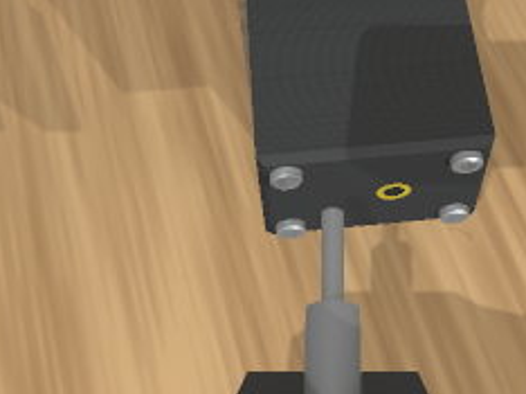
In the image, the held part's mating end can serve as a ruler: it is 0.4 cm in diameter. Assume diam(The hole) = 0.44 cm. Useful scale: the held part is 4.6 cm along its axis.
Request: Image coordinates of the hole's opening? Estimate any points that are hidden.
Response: (393, 191)
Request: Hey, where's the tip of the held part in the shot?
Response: (332, 210)
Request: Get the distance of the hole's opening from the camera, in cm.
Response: 20.5 cm
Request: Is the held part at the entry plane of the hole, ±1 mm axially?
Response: No
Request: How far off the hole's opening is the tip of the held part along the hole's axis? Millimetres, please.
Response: 11.3 mm
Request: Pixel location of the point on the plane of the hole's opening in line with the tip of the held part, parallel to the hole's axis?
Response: (326, 153)
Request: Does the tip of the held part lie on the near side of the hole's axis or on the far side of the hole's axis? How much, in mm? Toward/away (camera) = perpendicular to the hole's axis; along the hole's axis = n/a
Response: Near side, 20.2 mm
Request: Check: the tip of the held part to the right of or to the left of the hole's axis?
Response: Left
